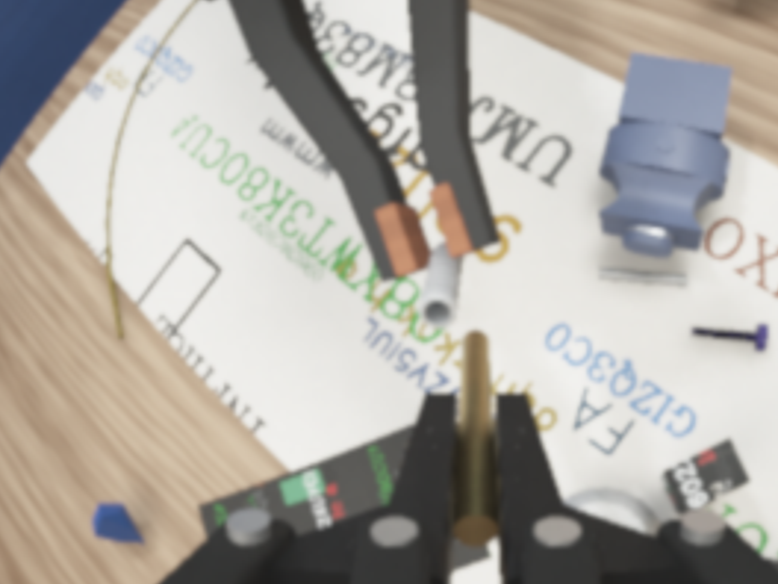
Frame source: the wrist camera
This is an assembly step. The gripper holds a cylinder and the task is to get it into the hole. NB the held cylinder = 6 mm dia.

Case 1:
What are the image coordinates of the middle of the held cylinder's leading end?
(475, 342)
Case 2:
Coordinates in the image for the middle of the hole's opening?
(437, 312)
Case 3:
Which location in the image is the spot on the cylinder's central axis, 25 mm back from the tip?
(475, 408)
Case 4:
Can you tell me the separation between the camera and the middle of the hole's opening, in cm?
15.6 cm
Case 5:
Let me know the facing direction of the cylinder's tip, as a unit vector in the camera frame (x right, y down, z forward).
[0.00, -0.32, 0.95]
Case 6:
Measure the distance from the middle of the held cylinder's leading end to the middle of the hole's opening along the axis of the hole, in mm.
15
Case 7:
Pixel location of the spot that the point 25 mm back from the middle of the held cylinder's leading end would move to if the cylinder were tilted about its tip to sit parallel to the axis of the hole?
(471, 415)
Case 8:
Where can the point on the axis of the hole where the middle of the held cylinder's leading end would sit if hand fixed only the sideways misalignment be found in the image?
(431, 347)
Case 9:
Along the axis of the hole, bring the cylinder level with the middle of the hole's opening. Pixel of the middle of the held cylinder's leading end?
(478, 307)
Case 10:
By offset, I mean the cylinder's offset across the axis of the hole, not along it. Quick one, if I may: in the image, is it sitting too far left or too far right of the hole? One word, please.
right
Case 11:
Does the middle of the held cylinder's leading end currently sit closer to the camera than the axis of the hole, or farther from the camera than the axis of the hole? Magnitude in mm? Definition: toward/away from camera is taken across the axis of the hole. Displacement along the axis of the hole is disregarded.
3 mm closer
